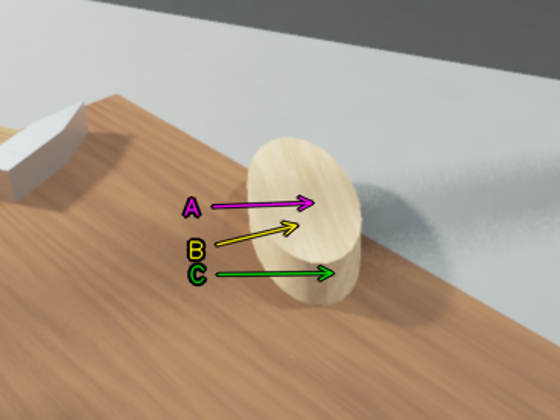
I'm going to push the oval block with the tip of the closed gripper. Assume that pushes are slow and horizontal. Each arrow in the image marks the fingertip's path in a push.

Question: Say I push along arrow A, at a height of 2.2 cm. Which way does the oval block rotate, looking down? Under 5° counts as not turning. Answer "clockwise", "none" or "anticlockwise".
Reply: none
